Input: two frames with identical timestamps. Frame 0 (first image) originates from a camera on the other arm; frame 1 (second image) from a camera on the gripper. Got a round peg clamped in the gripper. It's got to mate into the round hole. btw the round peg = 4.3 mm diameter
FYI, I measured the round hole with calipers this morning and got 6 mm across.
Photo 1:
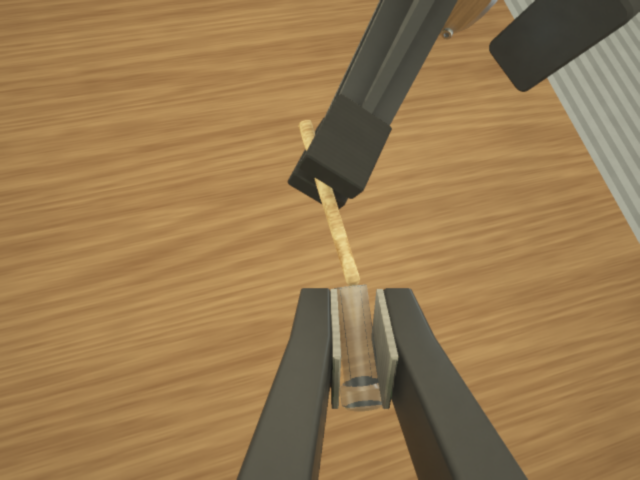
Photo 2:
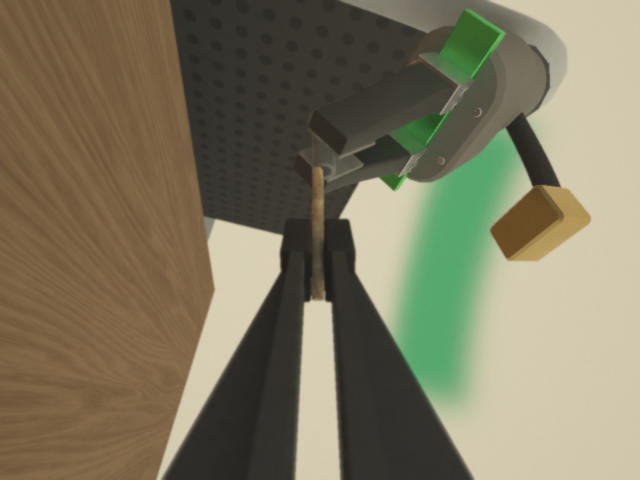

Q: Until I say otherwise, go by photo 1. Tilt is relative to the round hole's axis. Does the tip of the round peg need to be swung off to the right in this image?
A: No.
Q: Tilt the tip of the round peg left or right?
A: Left
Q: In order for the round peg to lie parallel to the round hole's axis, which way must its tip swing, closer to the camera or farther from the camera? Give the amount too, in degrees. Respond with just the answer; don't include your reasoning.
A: 4 degrees closer
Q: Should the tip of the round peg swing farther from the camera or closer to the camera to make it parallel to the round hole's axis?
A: closer
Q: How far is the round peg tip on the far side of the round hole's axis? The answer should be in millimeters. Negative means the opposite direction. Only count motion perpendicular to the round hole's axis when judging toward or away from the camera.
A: 3.4
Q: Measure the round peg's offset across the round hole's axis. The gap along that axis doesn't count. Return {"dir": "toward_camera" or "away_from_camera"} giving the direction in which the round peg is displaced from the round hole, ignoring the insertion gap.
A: {"dir": "away_from_camera"}
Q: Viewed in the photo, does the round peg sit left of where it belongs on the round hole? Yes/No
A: No
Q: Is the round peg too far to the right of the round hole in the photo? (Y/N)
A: Y
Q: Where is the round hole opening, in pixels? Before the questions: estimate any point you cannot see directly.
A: (349, 286)
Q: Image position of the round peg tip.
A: (354, 285)
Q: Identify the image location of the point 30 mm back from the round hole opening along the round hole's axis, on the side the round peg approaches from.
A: (337, 188)
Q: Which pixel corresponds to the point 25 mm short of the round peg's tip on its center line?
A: (330, 207)
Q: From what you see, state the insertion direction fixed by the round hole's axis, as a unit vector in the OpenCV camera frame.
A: [0.11, 0.98, -0.17]
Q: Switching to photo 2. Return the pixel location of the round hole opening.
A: (323, 171)
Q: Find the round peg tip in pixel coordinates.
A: (317, 167)
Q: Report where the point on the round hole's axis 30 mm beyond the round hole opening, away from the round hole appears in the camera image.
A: (325, 233)
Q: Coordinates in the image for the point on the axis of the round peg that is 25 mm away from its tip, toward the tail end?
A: (317, 224)
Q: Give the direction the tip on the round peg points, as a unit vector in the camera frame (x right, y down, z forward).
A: [0.00, -0.92, 0.39]
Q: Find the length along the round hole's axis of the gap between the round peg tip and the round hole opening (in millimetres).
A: 0.2
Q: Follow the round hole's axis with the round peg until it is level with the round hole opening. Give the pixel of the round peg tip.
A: (317, 167)
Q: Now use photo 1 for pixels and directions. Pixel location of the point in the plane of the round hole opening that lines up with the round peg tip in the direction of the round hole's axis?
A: (354, 286)
